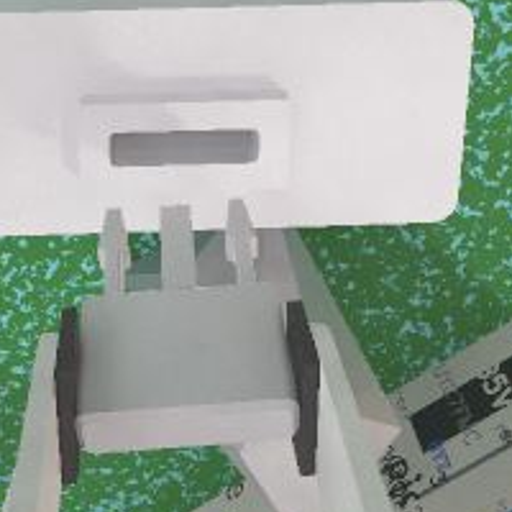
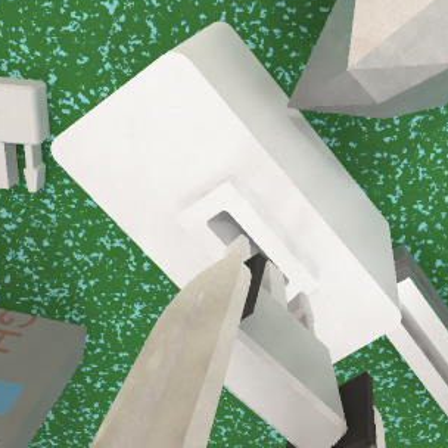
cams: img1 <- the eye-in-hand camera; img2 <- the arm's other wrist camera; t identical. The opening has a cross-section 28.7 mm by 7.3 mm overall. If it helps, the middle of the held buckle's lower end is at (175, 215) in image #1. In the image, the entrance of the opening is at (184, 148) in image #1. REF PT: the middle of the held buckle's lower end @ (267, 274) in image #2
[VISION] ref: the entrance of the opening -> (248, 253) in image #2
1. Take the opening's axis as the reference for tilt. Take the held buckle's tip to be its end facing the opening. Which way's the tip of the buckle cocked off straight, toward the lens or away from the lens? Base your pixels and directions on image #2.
Away
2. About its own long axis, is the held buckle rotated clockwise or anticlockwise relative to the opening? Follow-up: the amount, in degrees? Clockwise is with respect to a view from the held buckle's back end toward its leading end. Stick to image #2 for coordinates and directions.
Anticlockwise, 4°
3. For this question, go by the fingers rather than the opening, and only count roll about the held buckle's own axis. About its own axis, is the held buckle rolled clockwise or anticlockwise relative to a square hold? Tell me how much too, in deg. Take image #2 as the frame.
Anticlockwise, 4°
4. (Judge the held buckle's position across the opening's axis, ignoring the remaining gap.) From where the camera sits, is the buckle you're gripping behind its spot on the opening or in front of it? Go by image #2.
In front
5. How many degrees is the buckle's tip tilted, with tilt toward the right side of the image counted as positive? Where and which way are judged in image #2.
-8°
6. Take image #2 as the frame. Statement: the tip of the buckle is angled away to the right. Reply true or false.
false
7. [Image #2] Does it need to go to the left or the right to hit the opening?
left
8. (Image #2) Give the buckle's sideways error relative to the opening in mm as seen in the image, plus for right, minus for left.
+6.1 mm
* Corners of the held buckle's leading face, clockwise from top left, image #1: (105, 208), (243, 197), (244, 221), (109, 232)
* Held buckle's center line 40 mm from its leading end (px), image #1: (187, 427)
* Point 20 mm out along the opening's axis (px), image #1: (190, 204)
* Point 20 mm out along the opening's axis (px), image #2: (232, 305)
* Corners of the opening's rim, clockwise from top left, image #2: (204, 222), (225, 208), (291, 282), (270, 295)
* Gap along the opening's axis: 11.8 mm
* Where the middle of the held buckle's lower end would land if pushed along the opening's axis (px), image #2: (274, 245)
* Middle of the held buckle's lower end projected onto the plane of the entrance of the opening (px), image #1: (173, 181)
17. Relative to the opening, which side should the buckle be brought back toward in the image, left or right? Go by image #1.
Right
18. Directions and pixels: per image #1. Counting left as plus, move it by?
-2.7 mm
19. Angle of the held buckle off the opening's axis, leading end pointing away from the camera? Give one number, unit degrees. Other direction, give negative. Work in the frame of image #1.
-14
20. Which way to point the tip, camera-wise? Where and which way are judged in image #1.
Away from the camera.
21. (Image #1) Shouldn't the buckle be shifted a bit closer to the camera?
Yes
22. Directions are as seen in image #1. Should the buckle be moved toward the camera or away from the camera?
toward the camera
